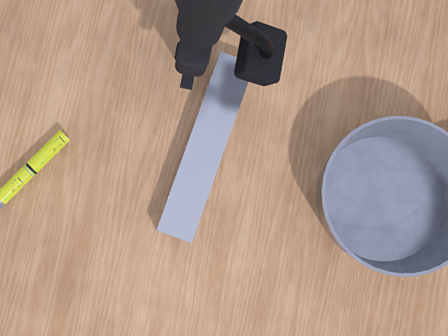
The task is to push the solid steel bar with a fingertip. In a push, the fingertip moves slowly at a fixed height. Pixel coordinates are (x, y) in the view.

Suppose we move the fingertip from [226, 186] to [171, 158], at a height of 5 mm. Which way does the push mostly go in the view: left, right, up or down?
left

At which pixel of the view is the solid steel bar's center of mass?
[205, 147]

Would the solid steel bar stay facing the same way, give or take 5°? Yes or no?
No
